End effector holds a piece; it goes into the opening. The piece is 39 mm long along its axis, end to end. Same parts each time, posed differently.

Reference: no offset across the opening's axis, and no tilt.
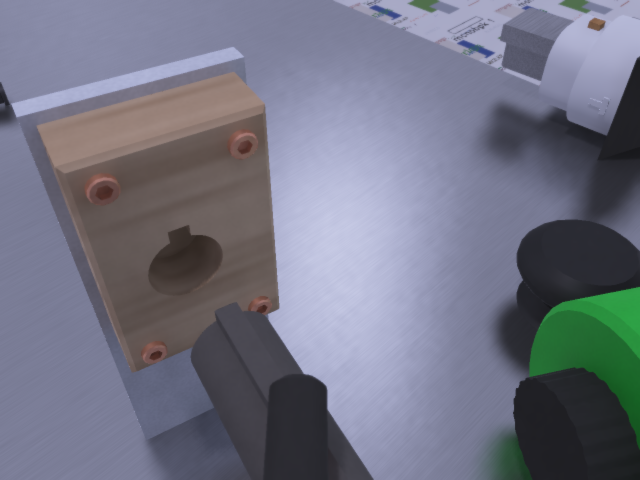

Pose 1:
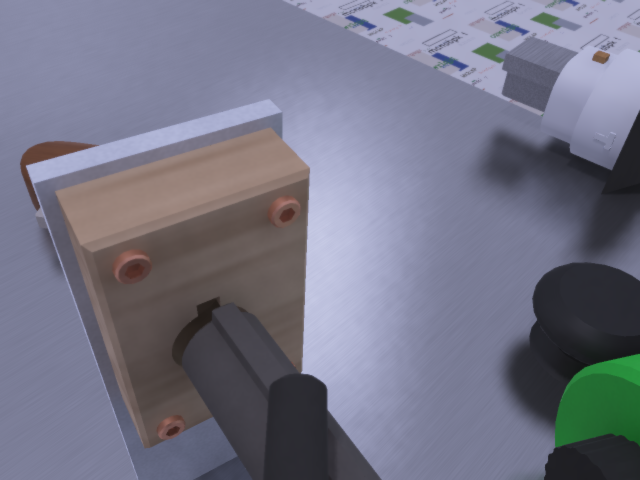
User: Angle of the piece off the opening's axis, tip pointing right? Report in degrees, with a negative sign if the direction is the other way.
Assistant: -3

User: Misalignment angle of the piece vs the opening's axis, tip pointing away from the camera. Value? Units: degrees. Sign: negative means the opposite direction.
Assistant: -2
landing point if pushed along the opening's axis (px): (212, 329)
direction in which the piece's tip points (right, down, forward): [-0.57, -0.60, 0.56]

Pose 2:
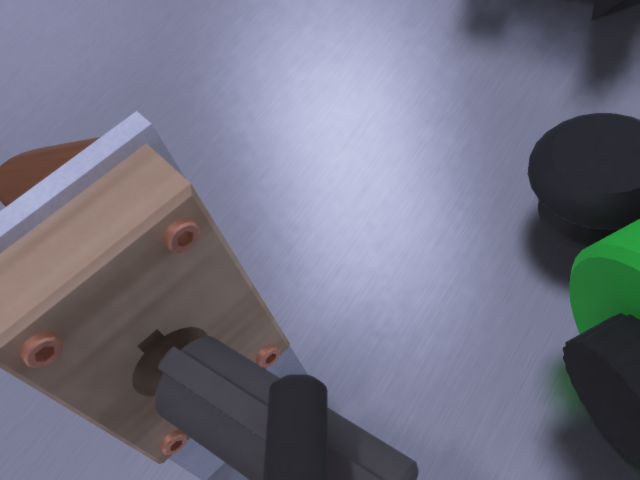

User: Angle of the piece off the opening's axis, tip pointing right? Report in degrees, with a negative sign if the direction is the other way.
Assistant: -15

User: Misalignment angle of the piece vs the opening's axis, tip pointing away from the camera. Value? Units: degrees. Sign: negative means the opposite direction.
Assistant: -4
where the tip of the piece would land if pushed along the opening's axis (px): (167, 351)
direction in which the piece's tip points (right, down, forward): [-0.82, -0.40, 0.40]

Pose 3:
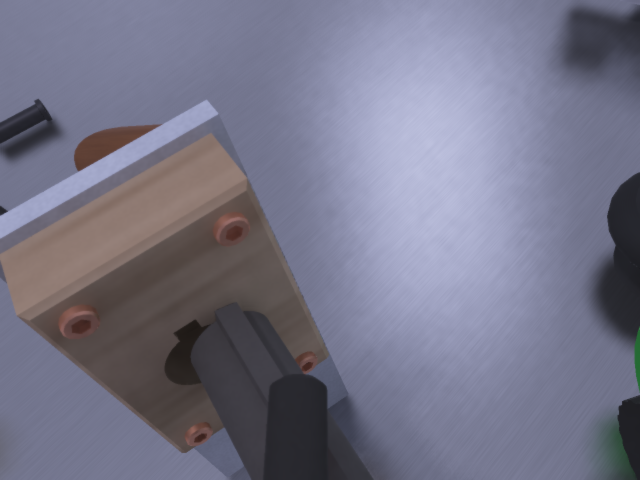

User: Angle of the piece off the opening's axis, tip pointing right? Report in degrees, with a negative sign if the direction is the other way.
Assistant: 0

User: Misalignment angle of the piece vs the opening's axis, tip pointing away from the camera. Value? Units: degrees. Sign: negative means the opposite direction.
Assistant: 0
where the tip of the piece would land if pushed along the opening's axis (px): (229, 339)
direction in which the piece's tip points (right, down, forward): [-0.50, -0.60, 0.62]

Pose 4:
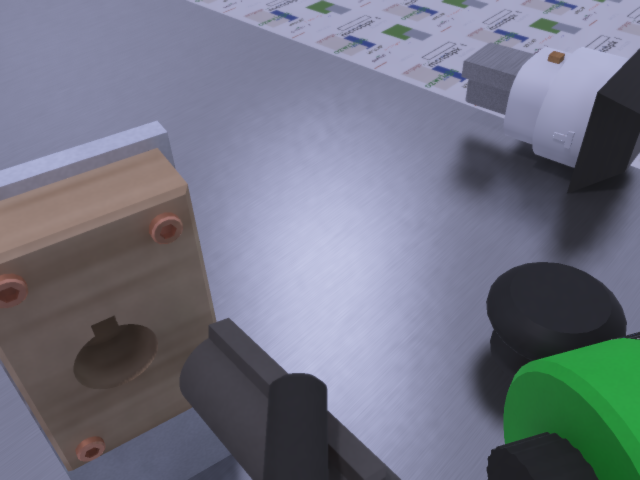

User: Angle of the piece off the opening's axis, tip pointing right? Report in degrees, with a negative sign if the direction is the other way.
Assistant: -7

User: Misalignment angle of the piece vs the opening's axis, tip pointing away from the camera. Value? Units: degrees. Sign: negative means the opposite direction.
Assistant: 6
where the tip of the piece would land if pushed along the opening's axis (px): (188, 321)
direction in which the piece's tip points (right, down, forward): [-0.63, -0.41, 0.66]

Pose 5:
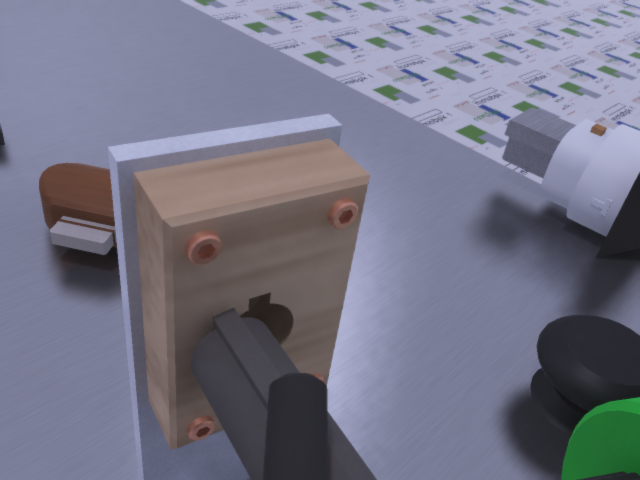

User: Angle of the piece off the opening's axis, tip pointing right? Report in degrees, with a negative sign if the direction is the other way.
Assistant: -1

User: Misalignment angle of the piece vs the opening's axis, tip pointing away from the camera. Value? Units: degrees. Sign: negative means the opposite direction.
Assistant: 2
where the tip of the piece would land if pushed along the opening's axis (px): (228, 346)
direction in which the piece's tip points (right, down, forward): [-0.51, -0.54, 0.67]

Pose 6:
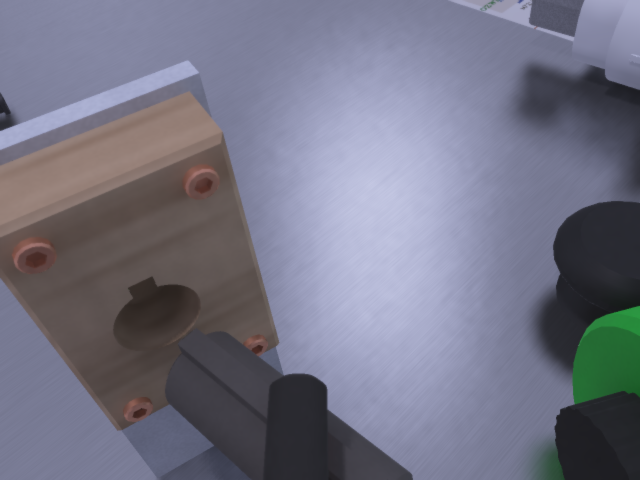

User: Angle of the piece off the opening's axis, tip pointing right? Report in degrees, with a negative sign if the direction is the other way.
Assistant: -18

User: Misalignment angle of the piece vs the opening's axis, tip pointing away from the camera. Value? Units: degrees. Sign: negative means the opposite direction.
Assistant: 1
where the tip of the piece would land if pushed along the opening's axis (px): (181, 333)
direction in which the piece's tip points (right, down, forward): [-0.74, -0.43, 0.52]

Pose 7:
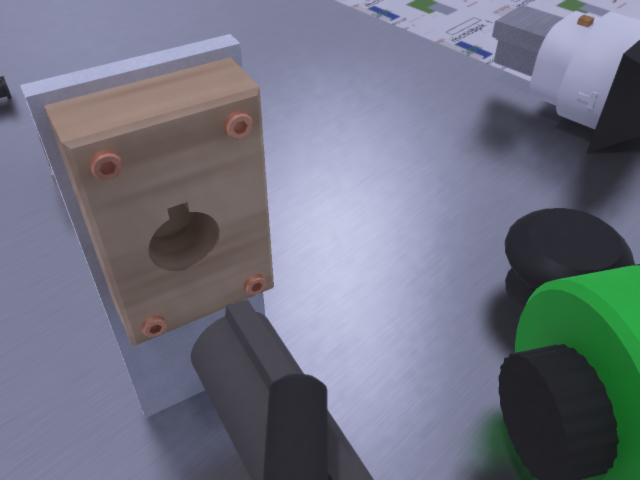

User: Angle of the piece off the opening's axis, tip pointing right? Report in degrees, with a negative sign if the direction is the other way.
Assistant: 0

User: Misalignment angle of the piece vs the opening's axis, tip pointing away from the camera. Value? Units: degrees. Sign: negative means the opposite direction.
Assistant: 0
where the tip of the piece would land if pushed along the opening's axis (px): (173, 242)
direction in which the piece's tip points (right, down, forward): [-0.50, -0.60, 0.62]
